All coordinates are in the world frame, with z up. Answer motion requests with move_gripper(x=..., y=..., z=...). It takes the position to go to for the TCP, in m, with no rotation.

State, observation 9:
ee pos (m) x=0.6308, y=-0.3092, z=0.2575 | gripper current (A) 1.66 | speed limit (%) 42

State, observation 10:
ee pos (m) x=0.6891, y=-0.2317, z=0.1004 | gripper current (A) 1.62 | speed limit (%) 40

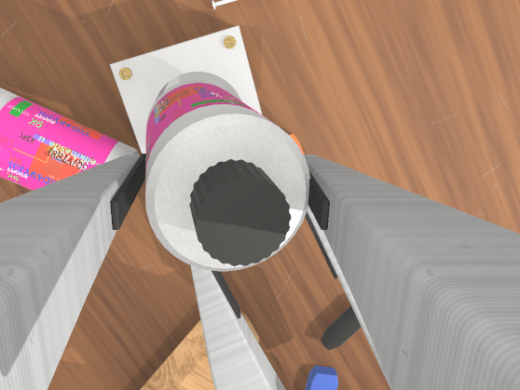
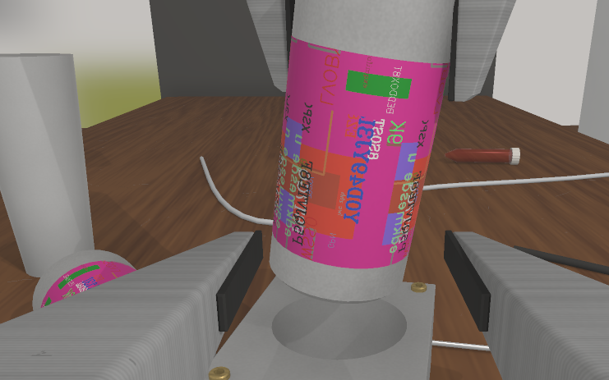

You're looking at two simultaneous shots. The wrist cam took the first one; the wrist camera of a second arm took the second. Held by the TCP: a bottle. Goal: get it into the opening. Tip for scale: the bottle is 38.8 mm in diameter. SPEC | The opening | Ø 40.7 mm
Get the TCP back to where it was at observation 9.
move_gripper(x=0.6308, y=-0.3092, z=0.2575)
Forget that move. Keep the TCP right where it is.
move_gripper(x=0.6891, y=-0.2317, z=0.1004)
